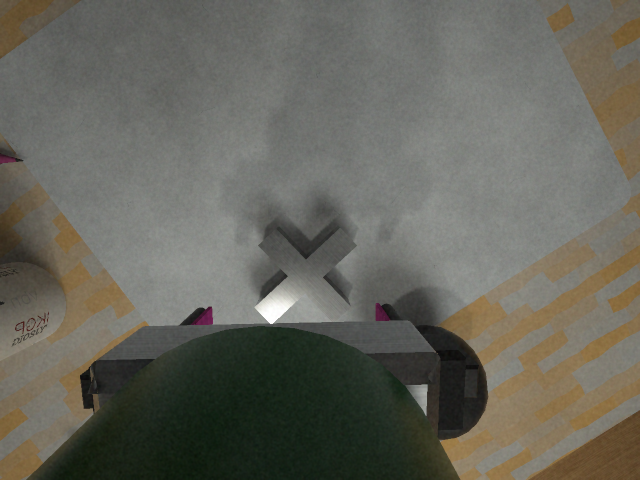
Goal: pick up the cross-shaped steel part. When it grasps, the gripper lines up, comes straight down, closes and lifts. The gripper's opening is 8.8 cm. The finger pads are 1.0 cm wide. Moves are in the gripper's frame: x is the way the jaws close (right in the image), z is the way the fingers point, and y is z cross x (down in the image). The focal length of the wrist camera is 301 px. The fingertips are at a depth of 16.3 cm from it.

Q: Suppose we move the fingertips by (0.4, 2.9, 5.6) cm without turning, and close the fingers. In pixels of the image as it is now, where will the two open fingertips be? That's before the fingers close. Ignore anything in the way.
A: (245, 324) and (364, 322)

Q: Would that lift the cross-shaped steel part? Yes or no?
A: No
